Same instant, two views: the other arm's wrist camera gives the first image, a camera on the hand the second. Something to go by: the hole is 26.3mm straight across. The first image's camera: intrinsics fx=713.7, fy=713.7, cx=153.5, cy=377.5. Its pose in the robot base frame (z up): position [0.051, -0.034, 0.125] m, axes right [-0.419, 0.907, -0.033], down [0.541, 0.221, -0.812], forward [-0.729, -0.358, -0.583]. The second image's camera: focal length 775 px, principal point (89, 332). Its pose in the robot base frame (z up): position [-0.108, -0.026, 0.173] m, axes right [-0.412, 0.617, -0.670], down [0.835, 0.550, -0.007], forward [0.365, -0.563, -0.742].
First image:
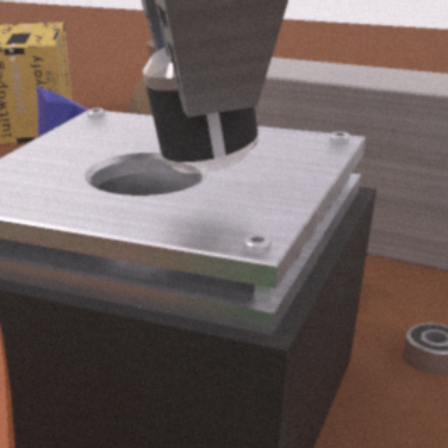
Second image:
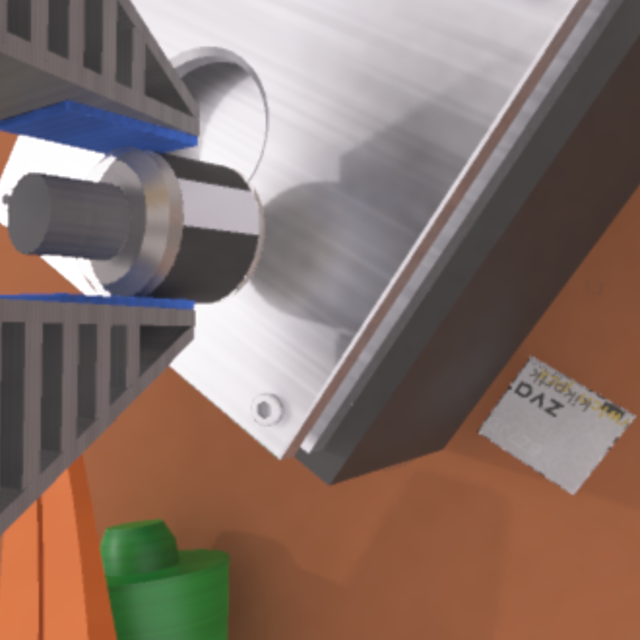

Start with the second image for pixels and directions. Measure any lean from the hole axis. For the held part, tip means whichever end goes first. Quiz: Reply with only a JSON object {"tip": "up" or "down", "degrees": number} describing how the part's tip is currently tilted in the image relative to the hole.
{"tip": "up", "degrees": 3}
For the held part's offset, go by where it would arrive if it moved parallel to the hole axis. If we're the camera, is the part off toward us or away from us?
toward us
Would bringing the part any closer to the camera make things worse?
Yes
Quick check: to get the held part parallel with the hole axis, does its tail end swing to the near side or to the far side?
Near side
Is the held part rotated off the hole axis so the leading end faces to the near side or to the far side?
Near side
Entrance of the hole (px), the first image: (146, 172)
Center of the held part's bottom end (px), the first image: (211, 156)
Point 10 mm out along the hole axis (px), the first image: (144, 129)
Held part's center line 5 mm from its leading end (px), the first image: (207, 133)
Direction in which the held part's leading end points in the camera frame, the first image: [0.22, 0.78, 0.59]
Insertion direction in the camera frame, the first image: [0.03, 0.81, 0.58]
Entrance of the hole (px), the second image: (190, 135)
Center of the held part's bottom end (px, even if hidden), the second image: (220, 236)
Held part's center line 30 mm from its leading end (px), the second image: (50, 215)
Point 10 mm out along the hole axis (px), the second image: (153, 123)
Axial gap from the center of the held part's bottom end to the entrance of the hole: 8.7 mm
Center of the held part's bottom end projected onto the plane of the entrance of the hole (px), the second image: (251, 242)
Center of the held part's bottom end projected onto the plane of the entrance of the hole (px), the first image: (211, 197)
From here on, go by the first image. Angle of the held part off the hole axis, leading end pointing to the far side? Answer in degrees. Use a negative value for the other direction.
+2
